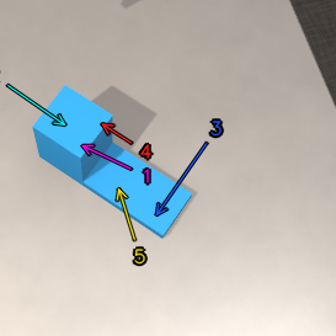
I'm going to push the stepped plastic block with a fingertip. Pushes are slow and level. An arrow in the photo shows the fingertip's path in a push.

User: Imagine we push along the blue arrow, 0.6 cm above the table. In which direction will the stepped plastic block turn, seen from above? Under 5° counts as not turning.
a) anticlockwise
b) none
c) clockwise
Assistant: c
